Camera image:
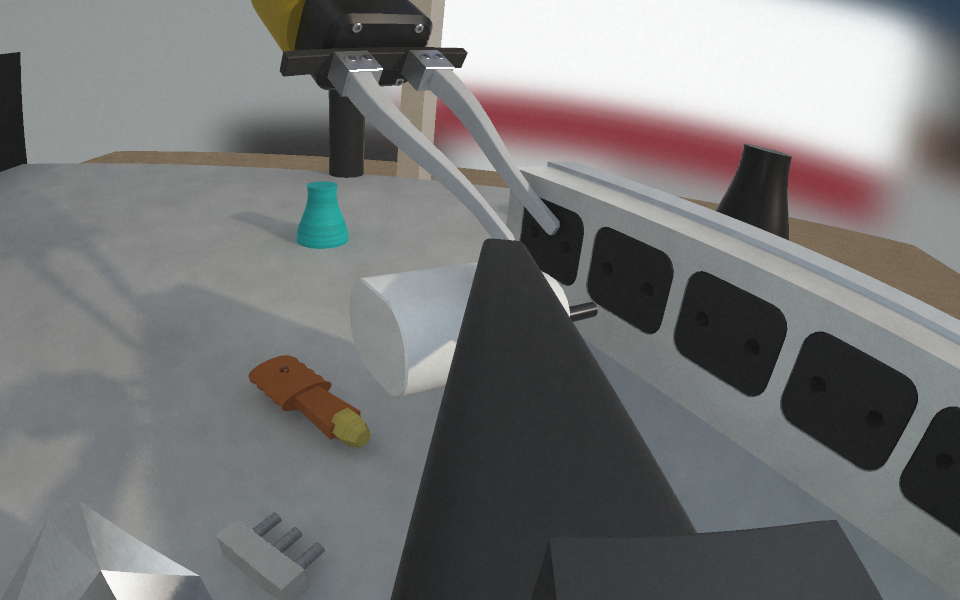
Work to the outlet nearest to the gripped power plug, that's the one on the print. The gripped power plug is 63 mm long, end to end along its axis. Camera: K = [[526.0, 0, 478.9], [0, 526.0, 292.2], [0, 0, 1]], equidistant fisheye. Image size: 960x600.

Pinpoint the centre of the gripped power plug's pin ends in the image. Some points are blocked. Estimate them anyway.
(571, 297)
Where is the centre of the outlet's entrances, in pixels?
(626, 279)
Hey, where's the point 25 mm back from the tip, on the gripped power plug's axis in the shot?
(504, 311)
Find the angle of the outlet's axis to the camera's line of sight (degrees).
42
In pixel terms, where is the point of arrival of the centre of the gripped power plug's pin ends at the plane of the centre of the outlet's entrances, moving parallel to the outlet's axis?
(634, 283)
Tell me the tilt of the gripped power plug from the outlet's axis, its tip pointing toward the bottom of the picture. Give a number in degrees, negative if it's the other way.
1
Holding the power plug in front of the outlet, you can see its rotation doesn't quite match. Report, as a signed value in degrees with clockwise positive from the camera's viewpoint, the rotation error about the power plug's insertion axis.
-4 degrees
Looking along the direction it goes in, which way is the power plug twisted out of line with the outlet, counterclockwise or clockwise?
It's twisted 4° counterclockwise out of line.
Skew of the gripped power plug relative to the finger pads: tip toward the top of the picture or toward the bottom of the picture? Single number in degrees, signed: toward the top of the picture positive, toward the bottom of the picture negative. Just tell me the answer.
-1
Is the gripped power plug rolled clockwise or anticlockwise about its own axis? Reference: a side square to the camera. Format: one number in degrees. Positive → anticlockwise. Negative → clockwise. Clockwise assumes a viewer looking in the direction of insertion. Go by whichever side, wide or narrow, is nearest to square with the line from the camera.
-28
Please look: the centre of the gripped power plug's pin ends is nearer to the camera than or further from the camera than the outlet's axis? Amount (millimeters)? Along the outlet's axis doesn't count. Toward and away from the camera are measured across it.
3 mm nearer
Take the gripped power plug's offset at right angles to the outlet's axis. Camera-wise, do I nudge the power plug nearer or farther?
farther
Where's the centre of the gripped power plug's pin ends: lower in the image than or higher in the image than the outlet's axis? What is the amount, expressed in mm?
2 mm lower
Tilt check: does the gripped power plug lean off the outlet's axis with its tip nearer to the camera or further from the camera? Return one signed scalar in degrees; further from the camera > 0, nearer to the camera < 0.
1
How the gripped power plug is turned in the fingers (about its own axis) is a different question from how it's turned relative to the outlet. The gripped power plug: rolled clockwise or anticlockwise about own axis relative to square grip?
anticlockwise
